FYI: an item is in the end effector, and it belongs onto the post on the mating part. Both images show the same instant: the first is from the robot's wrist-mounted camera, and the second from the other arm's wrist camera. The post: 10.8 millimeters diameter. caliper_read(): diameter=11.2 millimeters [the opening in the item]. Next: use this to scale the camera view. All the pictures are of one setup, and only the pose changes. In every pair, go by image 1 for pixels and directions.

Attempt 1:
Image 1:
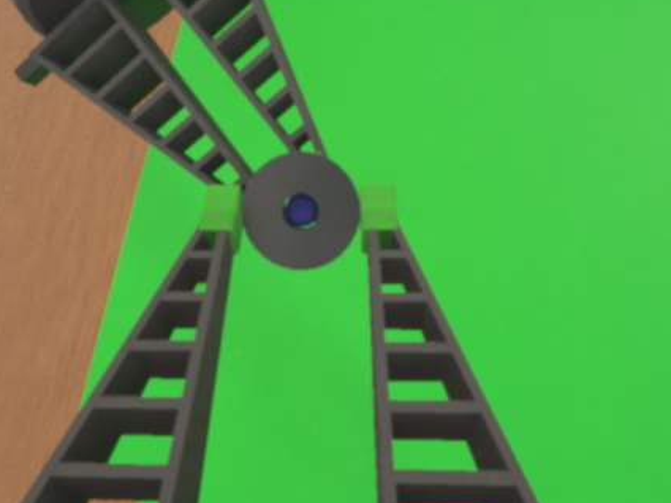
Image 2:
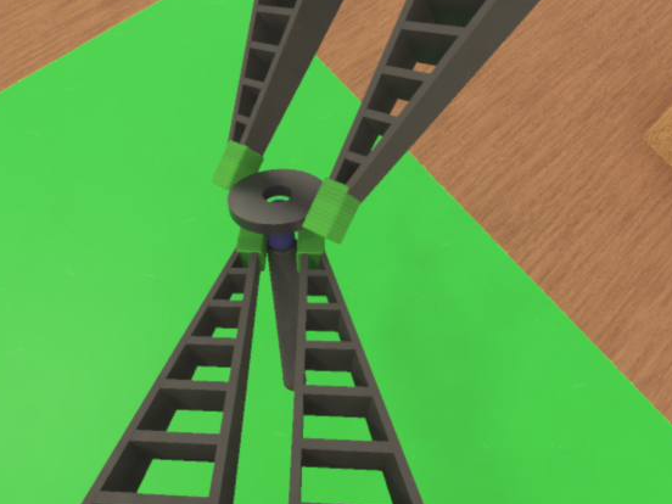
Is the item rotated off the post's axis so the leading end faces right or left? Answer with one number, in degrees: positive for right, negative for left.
0
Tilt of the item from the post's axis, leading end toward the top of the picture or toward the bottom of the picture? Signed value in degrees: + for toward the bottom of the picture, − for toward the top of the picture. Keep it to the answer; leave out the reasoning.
0
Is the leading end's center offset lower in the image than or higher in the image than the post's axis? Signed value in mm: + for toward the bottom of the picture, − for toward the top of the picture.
0
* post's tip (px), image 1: (301, 210)
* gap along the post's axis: 0 mm

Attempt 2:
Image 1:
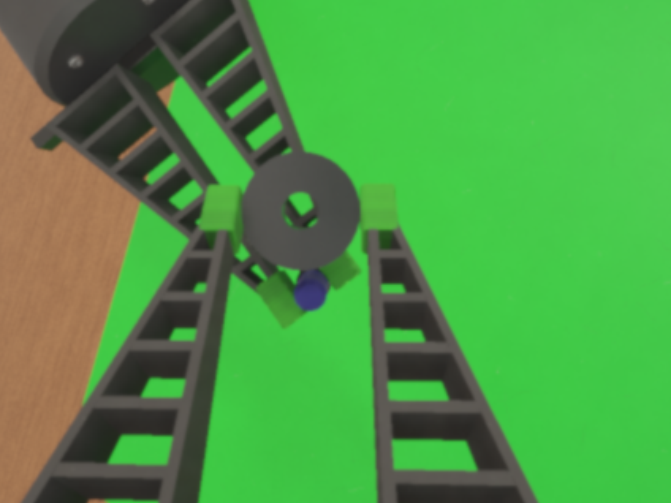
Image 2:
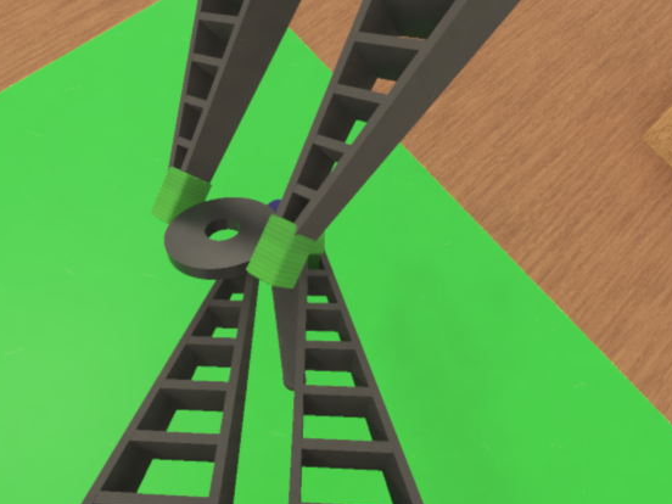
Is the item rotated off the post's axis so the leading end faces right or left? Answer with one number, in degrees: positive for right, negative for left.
0
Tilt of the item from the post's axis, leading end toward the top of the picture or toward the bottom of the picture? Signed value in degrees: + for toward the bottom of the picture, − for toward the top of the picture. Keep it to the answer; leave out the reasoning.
0
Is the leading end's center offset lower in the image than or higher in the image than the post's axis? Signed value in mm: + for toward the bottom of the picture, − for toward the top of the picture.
-28
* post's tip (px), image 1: (310, 296)
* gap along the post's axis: 3 mm

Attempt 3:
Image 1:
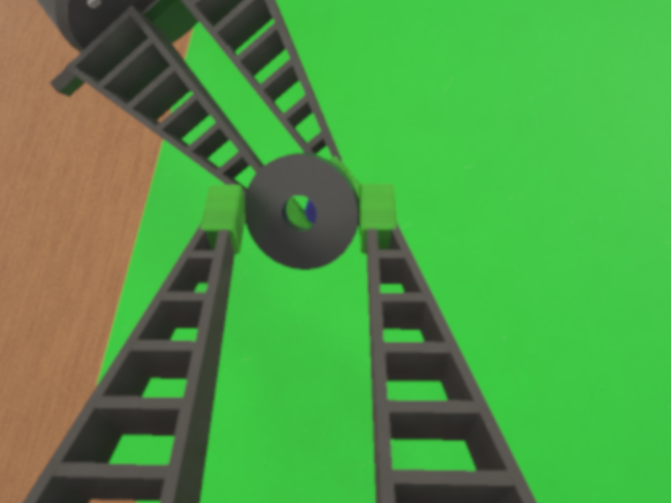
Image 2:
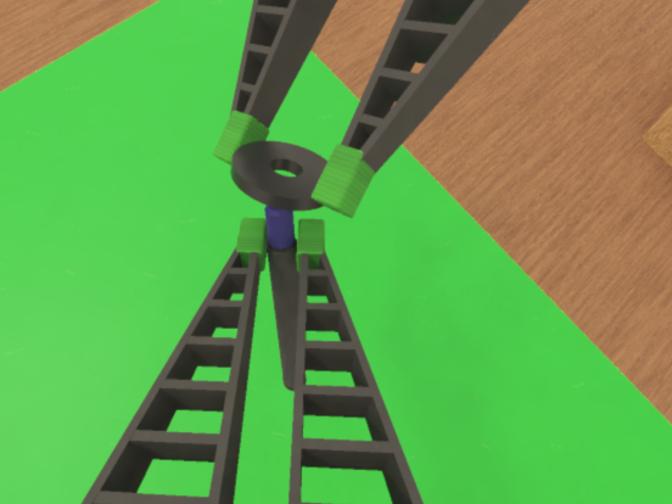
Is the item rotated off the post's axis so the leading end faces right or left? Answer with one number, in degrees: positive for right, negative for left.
12
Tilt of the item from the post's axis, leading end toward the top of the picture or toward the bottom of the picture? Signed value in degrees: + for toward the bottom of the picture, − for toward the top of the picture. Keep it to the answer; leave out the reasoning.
-10
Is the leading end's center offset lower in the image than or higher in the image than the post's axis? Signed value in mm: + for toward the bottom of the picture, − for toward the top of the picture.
-1
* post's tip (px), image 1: (320, 210)
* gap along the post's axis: 13 mm
